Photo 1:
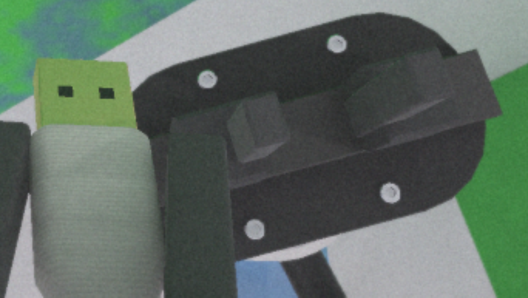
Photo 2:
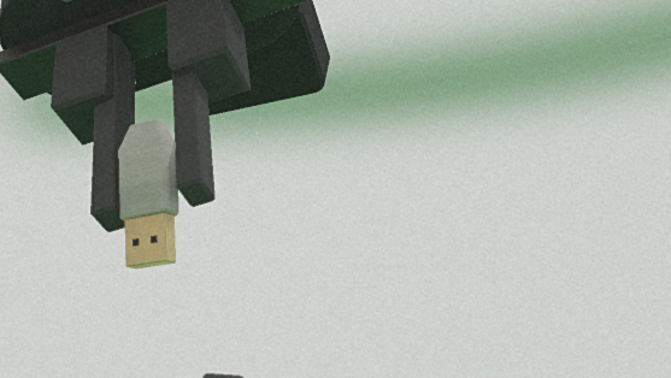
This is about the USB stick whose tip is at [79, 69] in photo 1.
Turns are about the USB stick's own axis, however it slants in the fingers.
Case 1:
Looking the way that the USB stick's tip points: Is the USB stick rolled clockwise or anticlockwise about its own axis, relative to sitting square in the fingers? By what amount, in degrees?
10.0° clockwise

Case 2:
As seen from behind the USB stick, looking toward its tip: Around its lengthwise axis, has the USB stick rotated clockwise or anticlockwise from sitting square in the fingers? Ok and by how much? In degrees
10.0° clockwise
